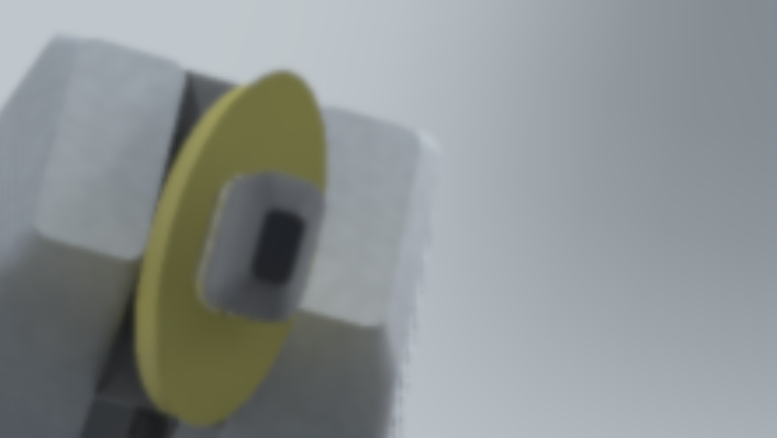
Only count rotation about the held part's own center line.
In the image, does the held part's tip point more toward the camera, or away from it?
toward
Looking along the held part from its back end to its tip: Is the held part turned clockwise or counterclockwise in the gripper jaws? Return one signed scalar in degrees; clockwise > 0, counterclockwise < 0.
0
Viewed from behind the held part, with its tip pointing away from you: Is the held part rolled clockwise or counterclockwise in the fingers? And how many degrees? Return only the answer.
0°
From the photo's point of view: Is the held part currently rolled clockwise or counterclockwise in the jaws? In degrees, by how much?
0°
